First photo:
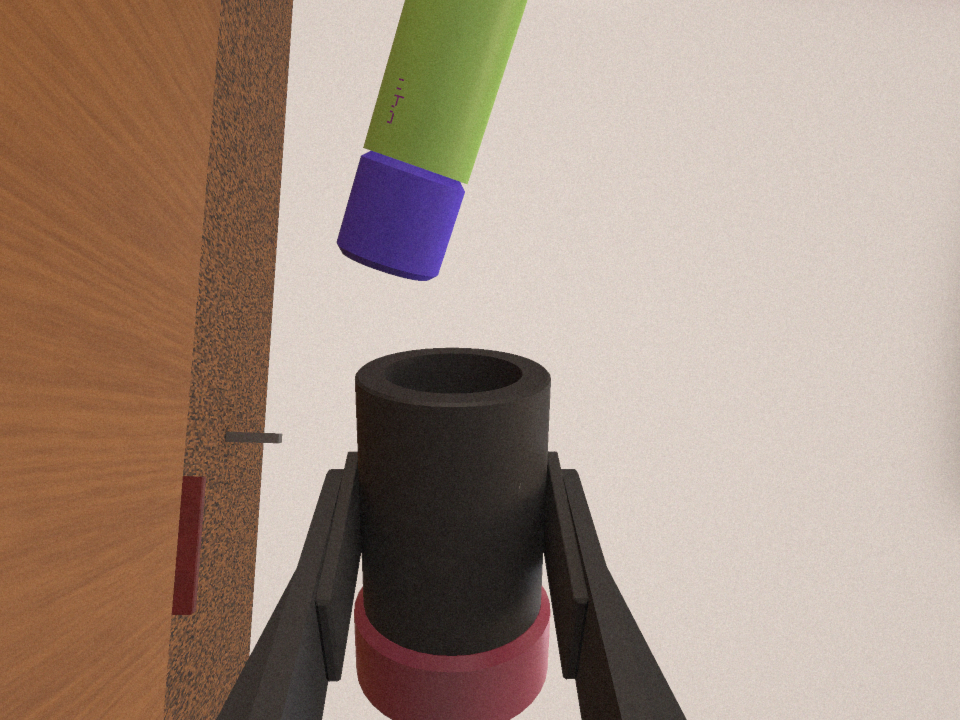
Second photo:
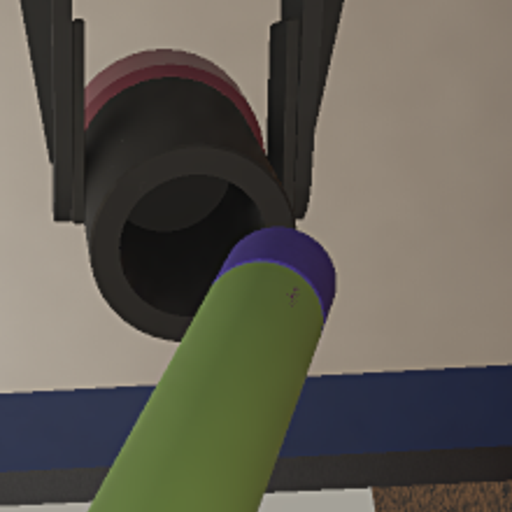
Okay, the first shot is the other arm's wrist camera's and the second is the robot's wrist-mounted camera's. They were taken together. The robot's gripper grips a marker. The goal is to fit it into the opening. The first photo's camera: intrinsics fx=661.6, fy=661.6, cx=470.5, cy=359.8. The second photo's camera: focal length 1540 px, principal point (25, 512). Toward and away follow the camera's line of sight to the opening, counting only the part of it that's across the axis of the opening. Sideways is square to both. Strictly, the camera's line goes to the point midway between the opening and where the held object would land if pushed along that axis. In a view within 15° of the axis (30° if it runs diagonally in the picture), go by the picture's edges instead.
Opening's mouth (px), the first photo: (453, 371)
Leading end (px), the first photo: (385, 265)
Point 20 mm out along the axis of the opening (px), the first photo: (453, 227)
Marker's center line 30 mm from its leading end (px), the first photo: (456, 32)
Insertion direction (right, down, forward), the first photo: [-0.01, 0.96, 0.27]
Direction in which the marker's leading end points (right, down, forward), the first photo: [-0.32, 0.92, 0.24]
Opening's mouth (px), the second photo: (193, 247)
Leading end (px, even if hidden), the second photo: (280, 279)
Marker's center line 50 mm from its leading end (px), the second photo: (198, 459)
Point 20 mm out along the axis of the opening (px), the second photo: (211, 302)
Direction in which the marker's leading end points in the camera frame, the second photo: [0.29, -0.47, 0.83]
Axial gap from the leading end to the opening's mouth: 15.0 mm
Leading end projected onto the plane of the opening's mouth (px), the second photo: (262, 238)
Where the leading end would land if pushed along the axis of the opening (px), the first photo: (388, 373)
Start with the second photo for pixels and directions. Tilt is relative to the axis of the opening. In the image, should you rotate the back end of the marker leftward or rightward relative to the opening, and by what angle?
Rightward, 17°
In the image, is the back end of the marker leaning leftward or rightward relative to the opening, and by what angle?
Leftward, 17°
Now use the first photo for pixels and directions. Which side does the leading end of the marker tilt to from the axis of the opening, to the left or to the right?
Left
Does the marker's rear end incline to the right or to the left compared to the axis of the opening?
Right
